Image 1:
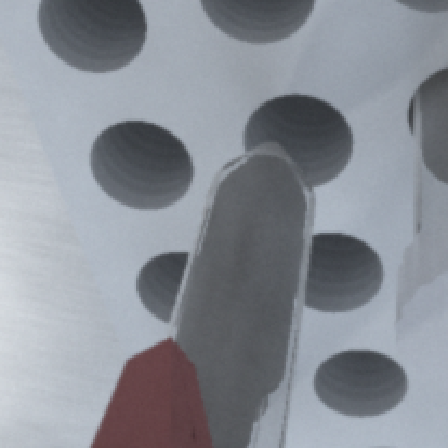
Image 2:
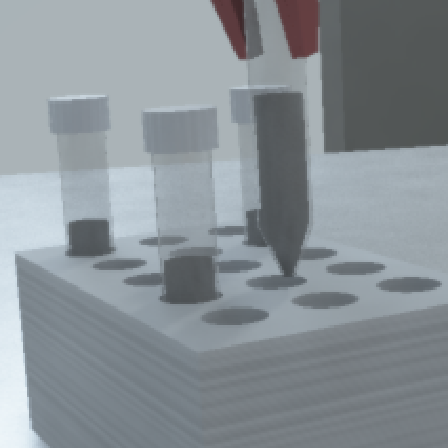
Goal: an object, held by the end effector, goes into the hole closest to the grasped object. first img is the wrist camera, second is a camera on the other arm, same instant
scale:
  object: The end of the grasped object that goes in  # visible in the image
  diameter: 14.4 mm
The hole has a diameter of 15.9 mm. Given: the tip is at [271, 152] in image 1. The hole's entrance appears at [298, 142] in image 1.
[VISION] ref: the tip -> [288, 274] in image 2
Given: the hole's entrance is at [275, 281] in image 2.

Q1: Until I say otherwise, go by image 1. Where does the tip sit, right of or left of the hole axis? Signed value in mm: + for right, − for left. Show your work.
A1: Tip at [271, 152], hole at [298, 142]
Gap along the axis ≈ 1.2 mm
Pushed straight in, it lands at [272, 148]
Its miss has a component of 24.4 px left
Scale that way ≈ 6.96 px/mm
Offset = 24.4 / 6.96 = 3.5 mm
Answer: -3.5
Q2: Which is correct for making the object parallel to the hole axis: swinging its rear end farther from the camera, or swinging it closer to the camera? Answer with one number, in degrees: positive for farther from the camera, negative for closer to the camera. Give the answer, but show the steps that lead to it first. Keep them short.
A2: If it were straight, the object would be seen about 32° from end-on
It's seen about 30° from end-on
Its rear end leans 32 - 30 = 2° closer to the camera, so its tip points farther from the camera
Answer: 2
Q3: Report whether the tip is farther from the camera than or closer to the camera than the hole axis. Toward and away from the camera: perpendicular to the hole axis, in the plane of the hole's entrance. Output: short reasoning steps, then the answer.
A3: Image 1: tip at [271, 152], hole at [298, 142]
Image 2: tip at [288, 274], hole at [275, 281]
Let g be the gap along the axis, d the offset away from image 1's camera, and s the offset to the right in image 1
s ≈ -3.5 mm
In image 1 it looks 2.1 mm out along the axis: 0.52 g + 0.86 d + 0.02 s = 2.1
In image 2 it looks 1.6 mm out along the axis: 0.97 g + 0.23 d - 0.02 s = 1.6
Solving: g = 1.1 mm, d = 1.8 mm
Answer: Farther
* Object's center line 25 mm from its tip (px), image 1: [251, 252]
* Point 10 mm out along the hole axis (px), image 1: [291, 180]
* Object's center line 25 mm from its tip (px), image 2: [283, 178]
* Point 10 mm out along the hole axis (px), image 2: [274, 243]
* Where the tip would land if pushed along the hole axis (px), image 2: [288, 279]
